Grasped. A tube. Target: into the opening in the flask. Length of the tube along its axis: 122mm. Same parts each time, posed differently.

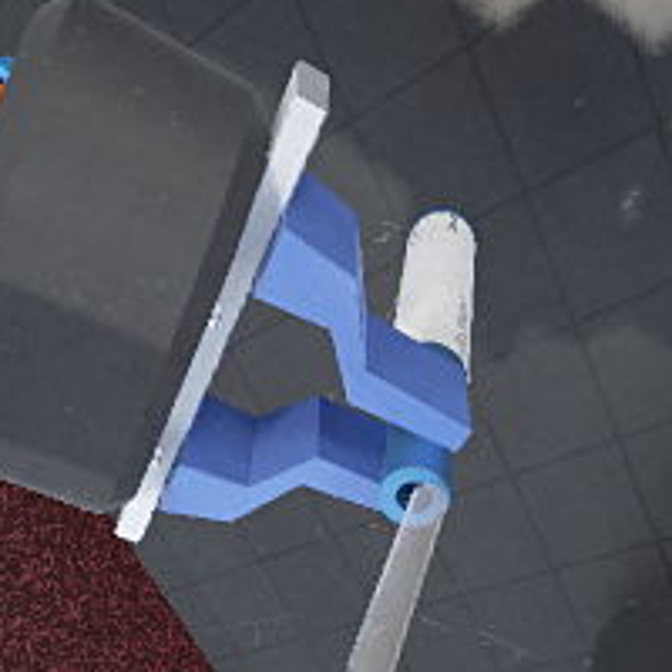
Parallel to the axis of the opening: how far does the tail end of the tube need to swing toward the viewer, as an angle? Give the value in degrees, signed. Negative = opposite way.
-6
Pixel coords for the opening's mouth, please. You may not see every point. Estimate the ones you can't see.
(414, 497)

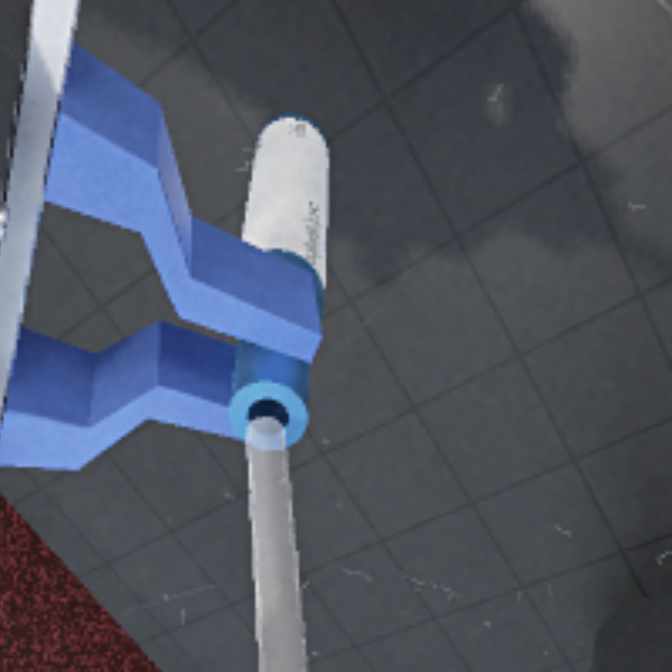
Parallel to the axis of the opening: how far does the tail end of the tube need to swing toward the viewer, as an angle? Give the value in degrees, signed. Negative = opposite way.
1
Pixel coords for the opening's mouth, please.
(268, 417)

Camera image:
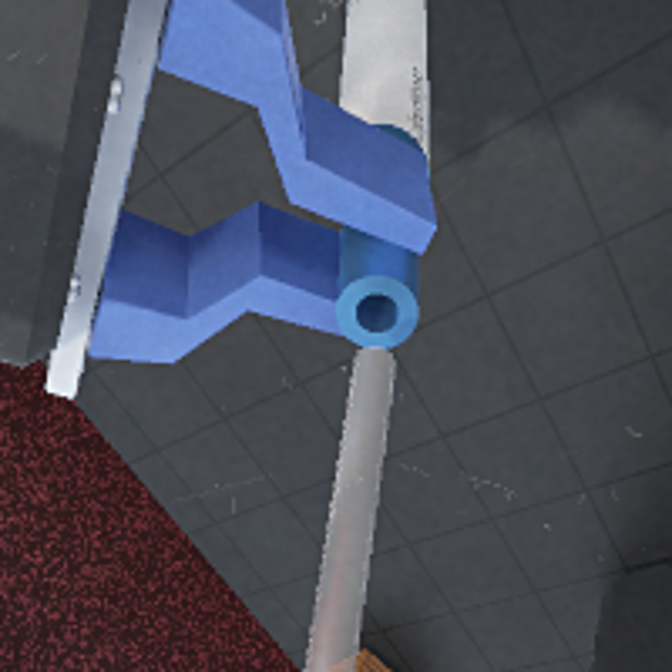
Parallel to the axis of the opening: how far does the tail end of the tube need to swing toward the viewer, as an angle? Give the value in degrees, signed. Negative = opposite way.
7
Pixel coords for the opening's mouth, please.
(377, 313)

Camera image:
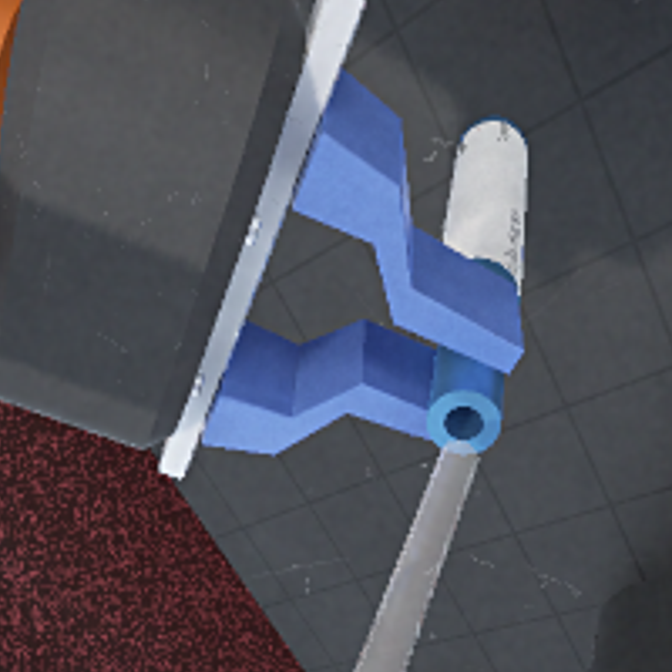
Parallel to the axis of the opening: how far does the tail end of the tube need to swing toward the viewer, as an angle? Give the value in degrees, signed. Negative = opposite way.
-2
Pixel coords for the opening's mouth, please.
(463, 423)

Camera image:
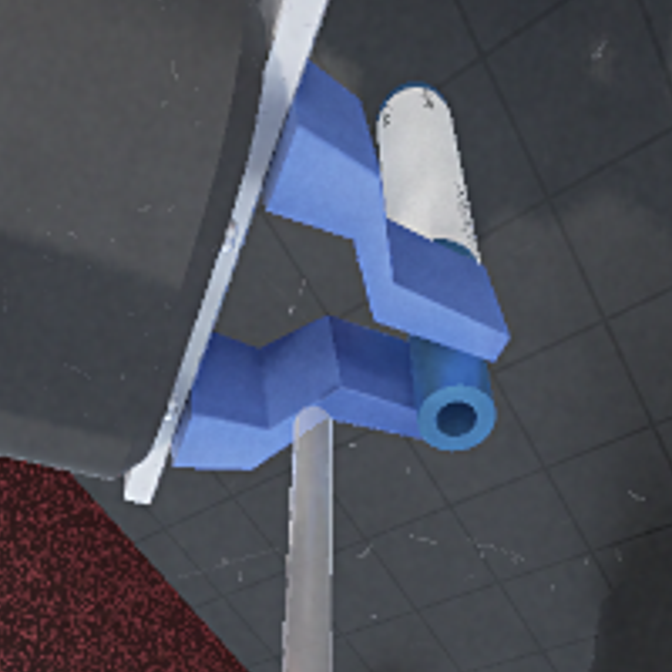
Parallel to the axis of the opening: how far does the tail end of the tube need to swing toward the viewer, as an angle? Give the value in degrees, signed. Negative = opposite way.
0
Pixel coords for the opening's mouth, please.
(456, 419)

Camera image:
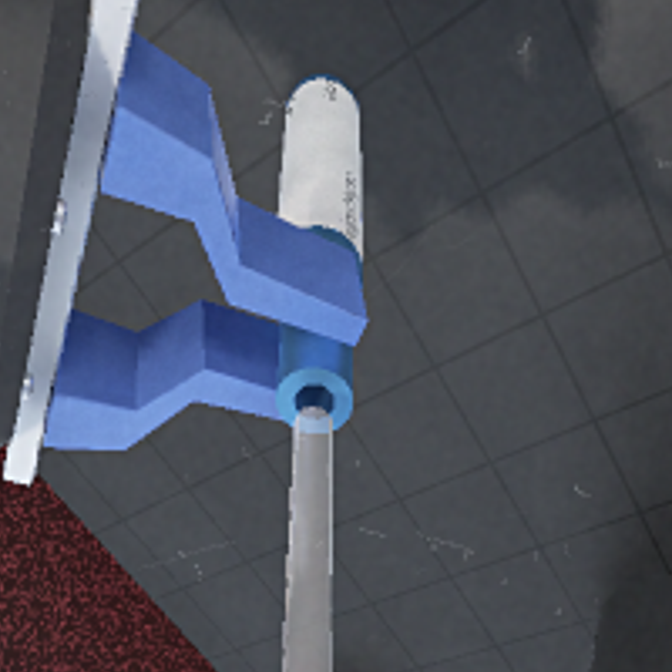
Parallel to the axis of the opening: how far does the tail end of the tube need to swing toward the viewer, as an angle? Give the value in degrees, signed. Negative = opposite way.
0
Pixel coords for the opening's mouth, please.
(314, 401)

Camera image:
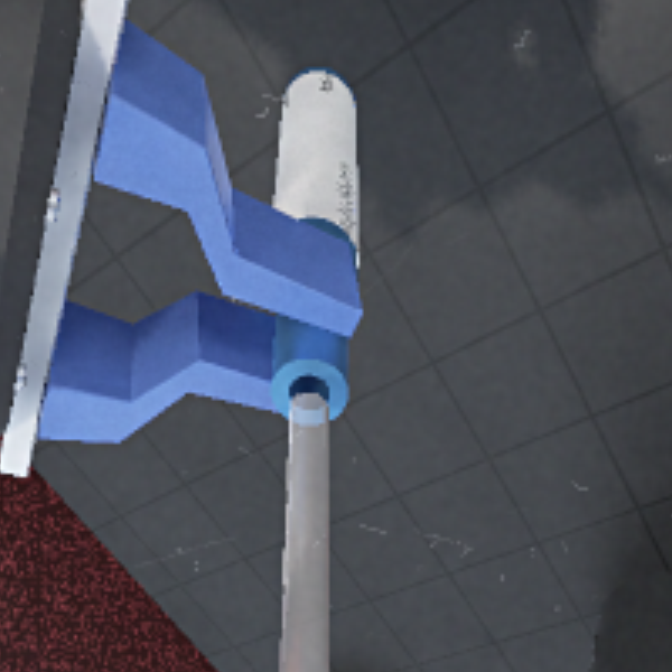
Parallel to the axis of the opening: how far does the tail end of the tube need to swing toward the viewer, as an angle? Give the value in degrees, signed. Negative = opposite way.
2
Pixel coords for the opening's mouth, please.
(309, 393)

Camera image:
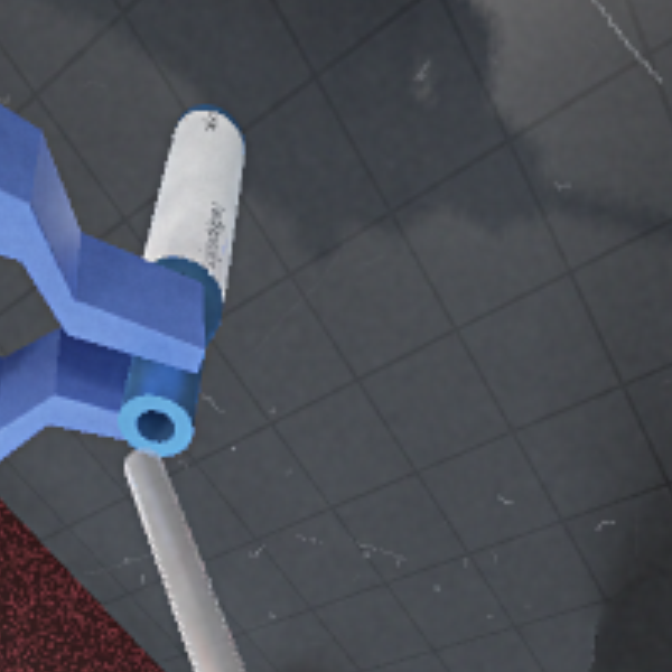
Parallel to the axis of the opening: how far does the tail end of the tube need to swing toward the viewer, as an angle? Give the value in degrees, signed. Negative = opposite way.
-11
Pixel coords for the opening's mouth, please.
(155, 426)
